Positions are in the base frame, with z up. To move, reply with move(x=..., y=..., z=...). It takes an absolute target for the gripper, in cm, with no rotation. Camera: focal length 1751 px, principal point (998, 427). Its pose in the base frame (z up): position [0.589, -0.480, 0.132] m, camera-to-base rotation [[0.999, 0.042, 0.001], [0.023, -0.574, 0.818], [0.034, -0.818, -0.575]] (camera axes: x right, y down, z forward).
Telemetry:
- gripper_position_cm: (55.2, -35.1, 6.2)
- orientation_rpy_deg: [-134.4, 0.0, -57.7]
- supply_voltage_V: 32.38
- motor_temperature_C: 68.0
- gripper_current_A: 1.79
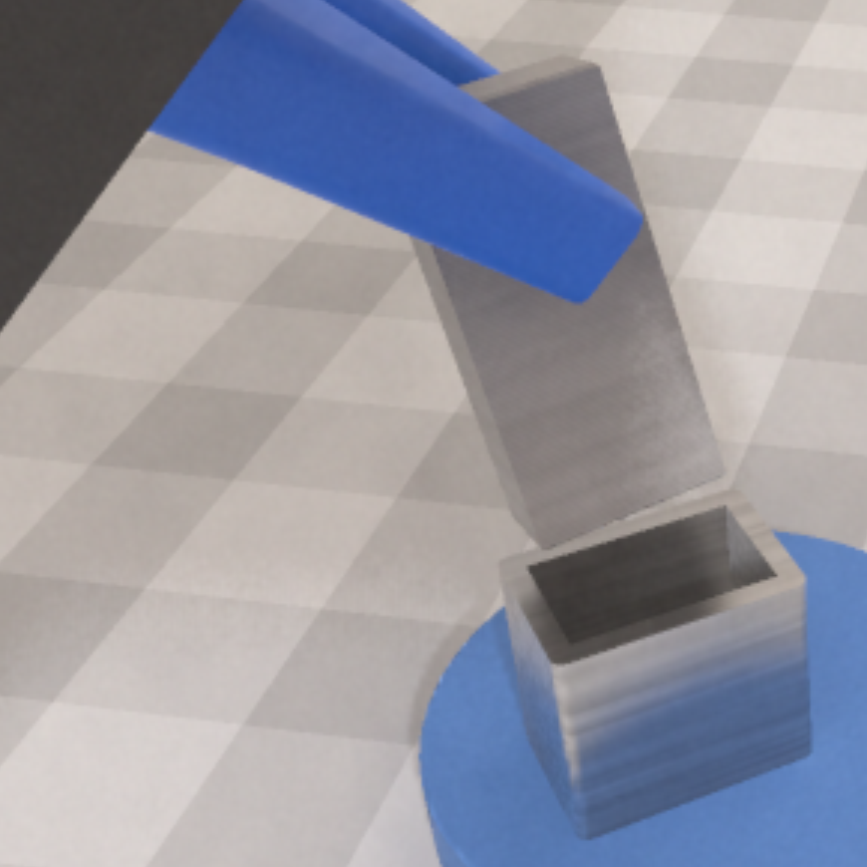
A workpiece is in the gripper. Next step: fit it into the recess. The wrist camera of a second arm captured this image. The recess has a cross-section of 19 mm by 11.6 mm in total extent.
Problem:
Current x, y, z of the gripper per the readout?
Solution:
(55.2, -35.1, 6.2)
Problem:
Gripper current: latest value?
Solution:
1.79 A
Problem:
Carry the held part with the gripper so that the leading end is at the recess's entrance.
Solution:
move(x=55.5, y=-35.3, z=5.6)
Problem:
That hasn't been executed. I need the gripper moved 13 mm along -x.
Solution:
move(x=53.9, y=-35.1, z=6.2)
